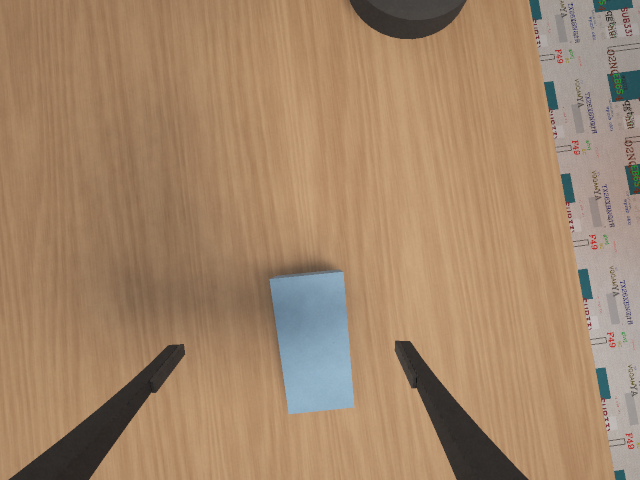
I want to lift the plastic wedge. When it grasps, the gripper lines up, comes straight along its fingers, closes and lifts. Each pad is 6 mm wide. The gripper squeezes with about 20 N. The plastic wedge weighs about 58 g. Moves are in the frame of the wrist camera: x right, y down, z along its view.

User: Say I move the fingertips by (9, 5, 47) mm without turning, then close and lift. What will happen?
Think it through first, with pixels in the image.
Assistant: Open fingertips: (233, 329) and (389, 326)
Their height above the table: 14 mm
Way in: clear.
The fingers overlap it by 6 mm from their tips.
Width at the pads: 43 mm
Once gripped, the pads press on it about 5° from head-on.
Weight: about 58 g
Center of mass: (312, 324)
The pads can hold that.
Answer: It's held firmly, and lifts cleanly.

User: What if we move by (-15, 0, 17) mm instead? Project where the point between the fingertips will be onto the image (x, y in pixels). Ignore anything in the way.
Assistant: (264, 334)
